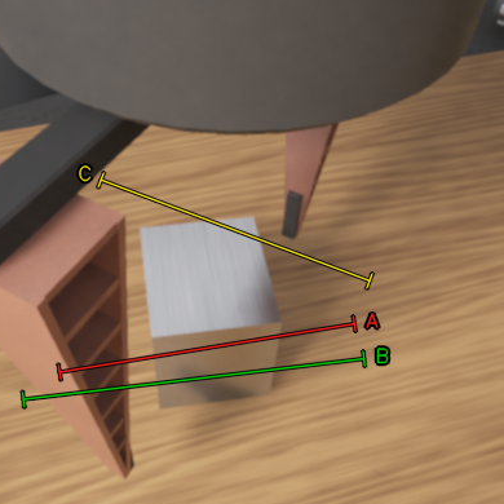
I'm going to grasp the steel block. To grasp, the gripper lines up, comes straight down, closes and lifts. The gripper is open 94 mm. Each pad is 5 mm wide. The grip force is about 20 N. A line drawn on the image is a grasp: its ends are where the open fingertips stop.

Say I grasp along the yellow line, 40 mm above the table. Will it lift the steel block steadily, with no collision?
No.
